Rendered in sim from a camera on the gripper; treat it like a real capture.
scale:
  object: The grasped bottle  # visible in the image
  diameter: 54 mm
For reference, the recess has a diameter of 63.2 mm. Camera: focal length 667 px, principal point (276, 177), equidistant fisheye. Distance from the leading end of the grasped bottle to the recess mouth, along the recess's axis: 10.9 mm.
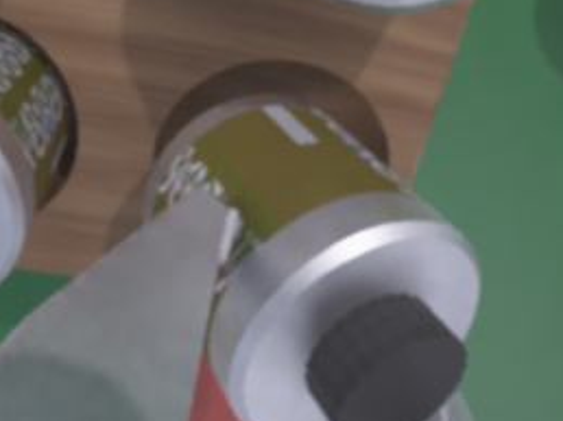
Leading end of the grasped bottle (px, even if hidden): (246, 192)
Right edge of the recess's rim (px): (389, 159)
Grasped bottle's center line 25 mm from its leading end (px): (290, 249)
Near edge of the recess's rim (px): (258, 60)
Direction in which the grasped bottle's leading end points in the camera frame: [-0.42, -0.48, 0.77]
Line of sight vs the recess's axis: 29.2°
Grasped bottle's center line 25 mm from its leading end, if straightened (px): (252, 251)
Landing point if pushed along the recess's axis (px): (245, 171)
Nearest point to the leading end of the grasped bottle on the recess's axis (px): (275, 195)
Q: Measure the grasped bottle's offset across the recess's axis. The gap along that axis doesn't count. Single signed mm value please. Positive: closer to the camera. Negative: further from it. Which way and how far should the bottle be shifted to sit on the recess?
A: -2
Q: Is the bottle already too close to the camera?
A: Yes
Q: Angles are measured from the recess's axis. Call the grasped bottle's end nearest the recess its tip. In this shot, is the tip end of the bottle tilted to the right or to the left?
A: It's tilted to the left.
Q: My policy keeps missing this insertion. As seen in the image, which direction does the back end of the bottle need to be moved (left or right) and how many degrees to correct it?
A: Left, 19.4 degrees
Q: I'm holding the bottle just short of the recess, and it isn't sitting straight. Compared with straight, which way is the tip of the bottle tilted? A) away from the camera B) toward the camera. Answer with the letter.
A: B
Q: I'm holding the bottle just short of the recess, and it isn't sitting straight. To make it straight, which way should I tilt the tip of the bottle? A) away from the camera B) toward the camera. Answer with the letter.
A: A
